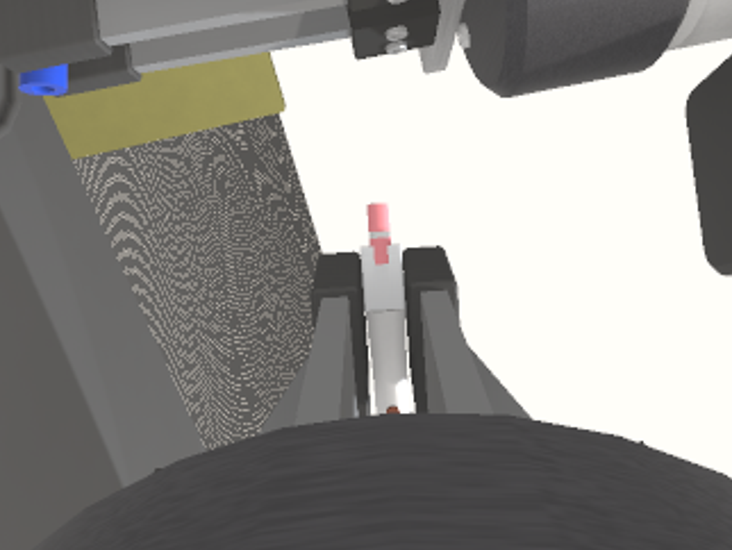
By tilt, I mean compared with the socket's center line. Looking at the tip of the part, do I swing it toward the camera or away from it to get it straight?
Away

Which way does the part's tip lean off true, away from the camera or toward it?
Toward

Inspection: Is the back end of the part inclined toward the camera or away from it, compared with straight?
The back end is inclined 8° away from the camera.

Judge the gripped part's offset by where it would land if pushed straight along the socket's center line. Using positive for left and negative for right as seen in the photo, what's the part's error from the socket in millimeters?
-57 mm

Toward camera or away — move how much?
11 mm away from the camera.

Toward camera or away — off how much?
11 mm toward the camera.

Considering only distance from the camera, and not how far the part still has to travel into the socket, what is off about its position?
It is too close to the camera

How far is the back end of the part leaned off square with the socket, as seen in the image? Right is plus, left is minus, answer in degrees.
2°

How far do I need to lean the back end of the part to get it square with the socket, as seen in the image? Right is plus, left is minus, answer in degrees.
-2°
